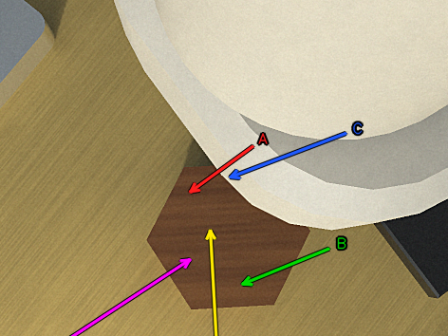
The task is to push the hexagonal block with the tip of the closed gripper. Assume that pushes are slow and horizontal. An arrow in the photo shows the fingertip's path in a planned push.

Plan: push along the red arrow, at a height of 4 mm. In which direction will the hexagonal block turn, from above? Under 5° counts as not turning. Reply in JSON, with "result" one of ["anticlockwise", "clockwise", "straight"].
{"result": "anticlockwise"}
